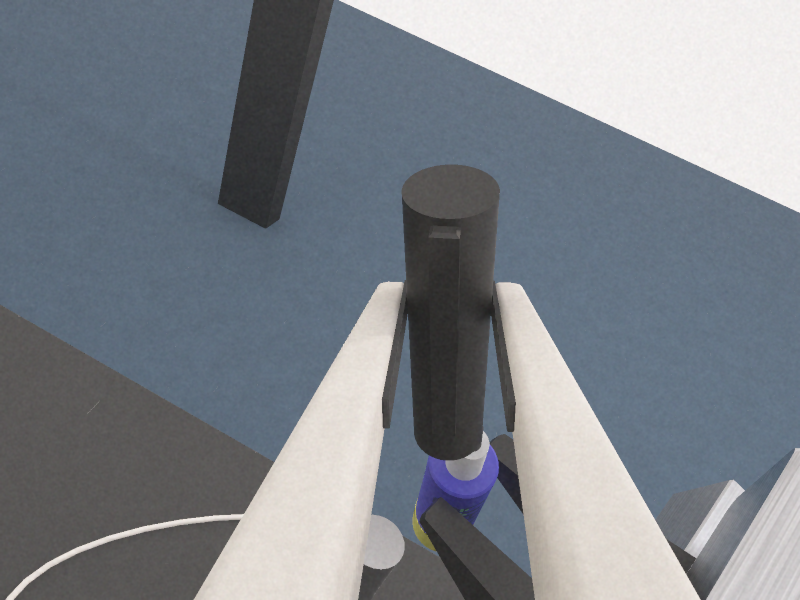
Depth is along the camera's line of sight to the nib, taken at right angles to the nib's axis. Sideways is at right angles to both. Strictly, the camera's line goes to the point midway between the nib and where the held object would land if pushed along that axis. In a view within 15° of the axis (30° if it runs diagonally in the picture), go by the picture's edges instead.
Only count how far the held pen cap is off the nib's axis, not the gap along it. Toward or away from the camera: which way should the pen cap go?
Away from the camera
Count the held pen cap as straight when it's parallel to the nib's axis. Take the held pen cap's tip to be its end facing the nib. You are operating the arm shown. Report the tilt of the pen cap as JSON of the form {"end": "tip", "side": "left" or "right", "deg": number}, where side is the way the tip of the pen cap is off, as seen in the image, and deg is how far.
{"end": "tip", "side": "right", "deg": 9.6}
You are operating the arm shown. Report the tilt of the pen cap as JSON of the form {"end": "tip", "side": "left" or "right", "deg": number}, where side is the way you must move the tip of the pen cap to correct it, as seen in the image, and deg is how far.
{"end": "tip", "side": "left", "deg": 9.6}
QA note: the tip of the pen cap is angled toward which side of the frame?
Right
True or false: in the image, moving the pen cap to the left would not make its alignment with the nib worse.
False
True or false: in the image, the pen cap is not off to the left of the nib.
False
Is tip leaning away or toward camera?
toward
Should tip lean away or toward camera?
away
